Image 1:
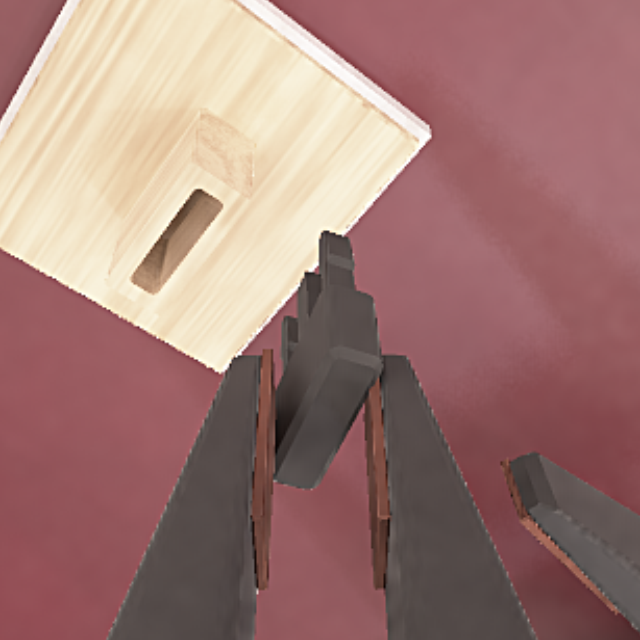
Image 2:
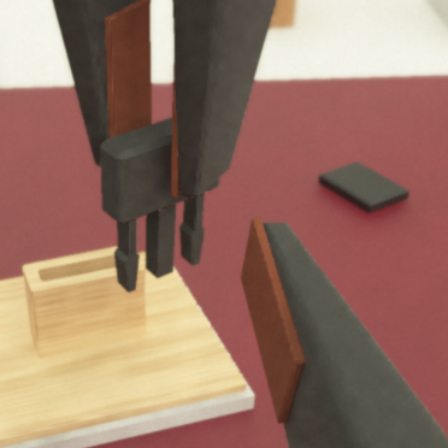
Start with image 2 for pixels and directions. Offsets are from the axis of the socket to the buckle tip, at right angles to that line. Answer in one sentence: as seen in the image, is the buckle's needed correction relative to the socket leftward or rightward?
Its needed correction is leftward.
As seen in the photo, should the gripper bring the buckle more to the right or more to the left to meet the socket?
It should bring it more to the left.
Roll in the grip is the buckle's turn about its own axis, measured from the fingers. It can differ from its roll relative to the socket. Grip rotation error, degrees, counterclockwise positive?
-21.6°
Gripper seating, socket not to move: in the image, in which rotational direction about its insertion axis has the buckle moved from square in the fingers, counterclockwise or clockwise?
Clockwise
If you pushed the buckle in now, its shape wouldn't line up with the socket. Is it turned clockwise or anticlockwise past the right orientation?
It's turned anticlockwise past it.
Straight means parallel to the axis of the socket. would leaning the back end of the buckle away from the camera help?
yes
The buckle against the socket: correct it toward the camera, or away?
away
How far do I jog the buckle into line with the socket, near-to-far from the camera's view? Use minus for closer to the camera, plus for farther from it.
+14.1 mm
